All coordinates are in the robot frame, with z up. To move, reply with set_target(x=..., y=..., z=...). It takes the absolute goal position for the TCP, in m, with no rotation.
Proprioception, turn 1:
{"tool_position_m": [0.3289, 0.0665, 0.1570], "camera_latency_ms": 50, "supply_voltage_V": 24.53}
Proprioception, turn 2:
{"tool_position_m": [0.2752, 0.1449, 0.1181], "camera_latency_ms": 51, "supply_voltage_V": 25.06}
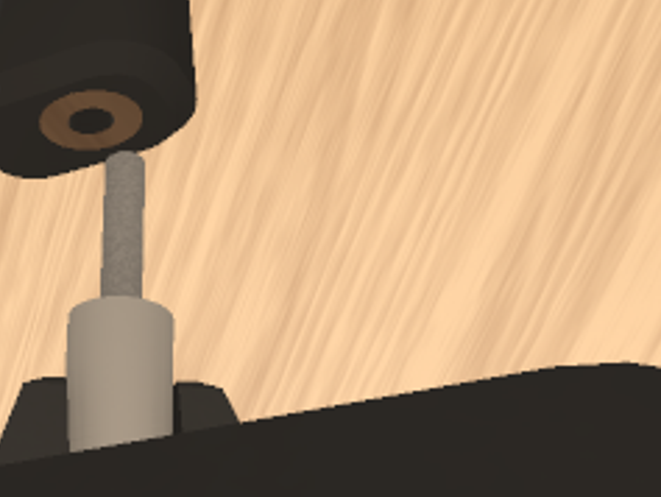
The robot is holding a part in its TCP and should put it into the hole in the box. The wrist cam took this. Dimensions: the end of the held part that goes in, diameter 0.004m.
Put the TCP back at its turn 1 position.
set_target(x=0.3289, y=0.0665, z=0.1570)

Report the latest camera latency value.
51 ms
